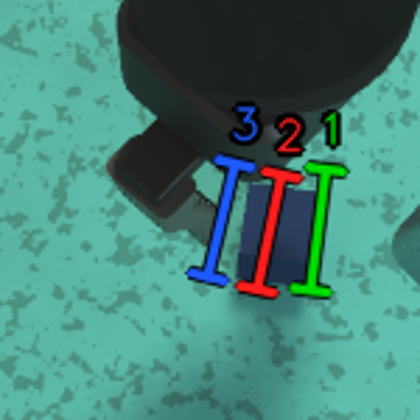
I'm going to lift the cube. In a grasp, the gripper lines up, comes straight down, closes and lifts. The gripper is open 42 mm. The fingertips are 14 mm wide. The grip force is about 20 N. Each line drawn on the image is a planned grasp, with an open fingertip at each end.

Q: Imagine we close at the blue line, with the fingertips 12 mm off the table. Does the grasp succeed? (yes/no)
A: no
